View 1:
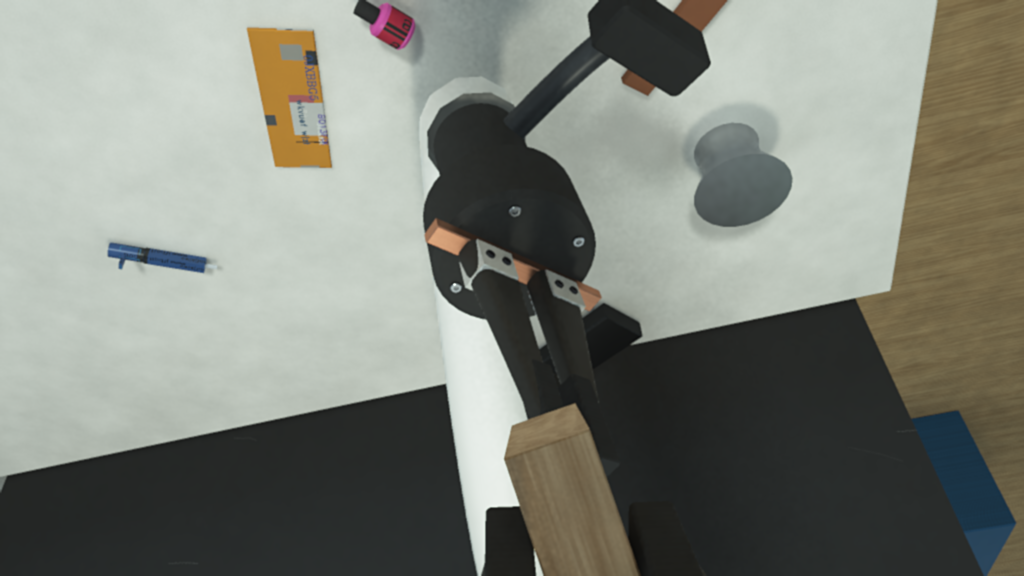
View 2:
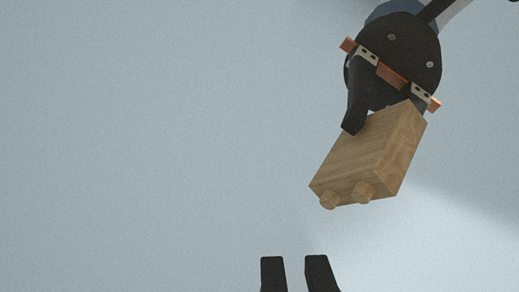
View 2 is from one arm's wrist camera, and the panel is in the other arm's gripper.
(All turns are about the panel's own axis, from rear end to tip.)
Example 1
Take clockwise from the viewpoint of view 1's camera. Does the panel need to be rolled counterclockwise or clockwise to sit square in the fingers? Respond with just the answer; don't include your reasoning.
clockwise
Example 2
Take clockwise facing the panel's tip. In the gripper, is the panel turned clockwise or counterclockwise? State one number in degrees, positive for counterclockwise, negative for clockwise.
-17
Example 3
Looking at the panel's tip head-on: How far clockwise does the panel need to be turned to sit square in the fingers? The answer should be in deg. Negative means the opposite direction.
-17
